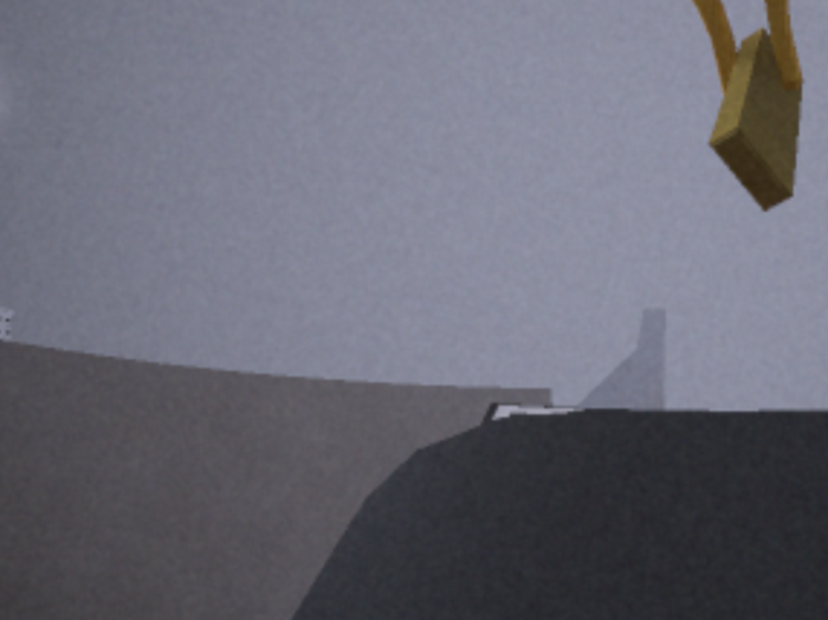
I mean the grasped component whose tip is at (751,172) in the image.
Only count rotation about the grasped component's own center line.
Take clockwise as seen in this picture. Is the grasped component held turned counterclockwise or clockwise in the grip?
counterclockwise

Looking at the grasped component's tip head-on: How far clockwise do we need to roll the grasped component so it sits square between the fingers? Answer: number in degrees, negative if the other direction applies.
19.8

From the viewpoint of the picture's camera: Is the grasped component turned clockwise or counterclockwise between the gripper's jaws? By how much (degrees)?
19.8° counterclockwise

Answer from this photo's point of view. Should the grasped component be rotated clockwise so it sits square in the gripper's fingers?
yes

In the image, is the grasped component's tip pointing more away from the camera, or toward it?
toward
